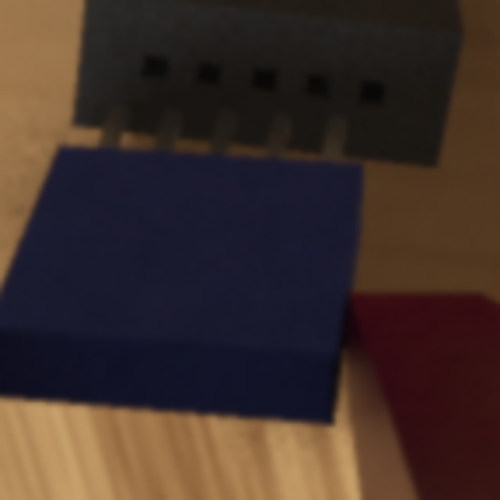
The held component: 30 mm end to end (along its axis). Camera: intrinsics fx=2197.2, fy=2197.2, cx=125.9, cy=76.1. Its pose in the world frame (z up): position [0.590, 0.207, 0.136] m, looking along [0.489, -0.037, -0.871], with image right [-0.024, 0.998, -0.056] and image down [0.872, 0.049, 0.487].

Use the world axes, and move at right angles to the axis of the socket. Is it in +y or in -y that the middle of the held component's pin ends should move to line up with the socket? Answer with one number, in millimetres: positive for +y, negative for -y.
+2
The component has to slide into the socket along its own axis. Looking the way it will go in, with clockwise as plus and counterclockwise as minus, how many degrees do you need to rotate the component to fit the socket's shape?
+6.9°
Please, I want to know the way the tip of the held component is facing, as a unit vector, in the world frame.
[0.05, 0.11, -0.99]
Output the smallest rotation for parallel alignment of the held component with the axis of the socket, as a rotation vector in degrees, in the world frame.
[-6, 3, 0]
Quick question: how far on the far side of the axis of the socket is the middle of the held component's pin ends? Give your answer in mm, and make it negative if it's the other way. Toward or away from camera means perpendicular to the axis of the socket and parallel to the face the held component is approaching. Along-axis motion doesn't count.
+2
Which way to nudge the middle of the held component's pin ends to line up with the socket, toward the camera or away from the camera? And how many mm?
toward, 2 mm
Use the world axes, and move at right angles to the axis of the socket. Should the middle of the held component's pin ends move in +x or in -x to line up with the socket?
-x
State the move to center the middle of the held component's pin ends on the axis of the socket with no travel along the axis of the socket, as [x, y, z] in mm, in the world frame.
[-2.3, 2.2, 0.0]
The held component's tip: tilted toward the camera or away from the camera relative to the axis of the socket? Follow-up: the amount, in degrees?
away, 3.1°
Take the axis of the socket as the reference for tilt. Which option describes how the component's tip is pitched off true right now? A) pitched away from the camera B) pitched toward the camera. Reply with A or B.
A
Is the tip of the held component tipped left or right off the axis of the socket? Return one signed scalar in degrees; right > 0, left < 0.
+6.1
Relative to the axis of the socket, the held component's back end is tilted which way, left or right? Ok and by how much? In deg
left, 6.1°
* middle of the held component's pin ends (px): [228, 118]
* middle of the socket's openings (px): [264, 81]
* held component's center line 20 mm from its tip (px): [184, 279]
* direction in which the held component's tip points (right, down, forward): [0.16, -0.44, 0.89]
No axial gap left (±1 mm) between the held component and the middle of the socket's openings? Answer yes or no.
yes
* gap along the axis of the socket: 1 mm
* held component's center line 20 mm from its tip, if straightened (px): [222, 297]
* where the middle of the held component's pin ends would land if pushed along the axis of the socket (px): [228, 110]
